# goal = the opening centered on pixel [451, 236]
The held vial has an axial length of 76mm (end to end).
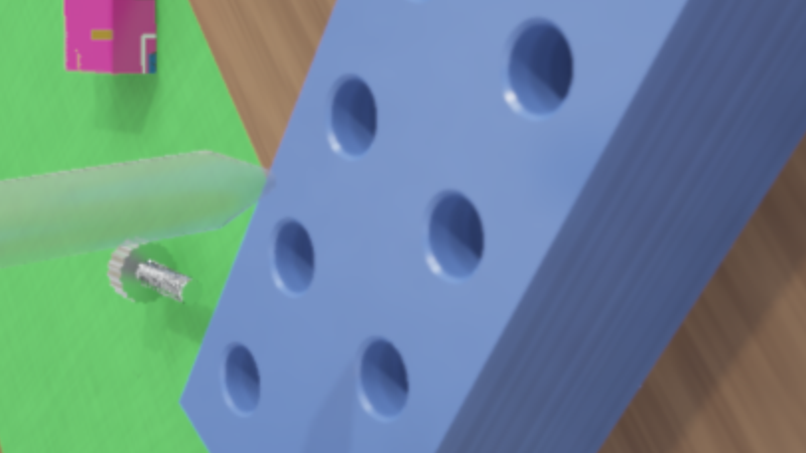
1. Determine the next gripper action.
Tilt the held vial's tail end 5 degrees toward the top of the picture and 2 degrees to the near side, pivoting on its tip. Shift the held vial 9.3 mm toward the bottom of the picture and 6.5 mm to the near side. Then guide it straight in.
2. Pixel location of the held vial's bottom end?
(271, 179)
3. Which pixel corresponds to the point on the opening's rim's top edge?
(448, 194)
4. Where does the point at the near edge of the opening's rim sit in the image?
(480, 235)
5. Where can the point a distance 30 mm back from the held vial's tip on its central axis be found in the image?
(53, 216)
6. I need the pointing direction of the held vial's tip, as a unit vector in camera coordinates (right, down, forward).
[0.84, -0.16, 0.52]
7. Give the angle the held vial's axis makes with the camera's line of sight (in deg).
58 degrees
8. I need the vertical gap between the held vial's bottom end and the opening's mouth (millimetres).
23.6 mm
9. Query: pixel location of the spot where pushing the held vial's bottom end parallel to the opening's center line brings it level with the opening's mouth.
(414, 170)
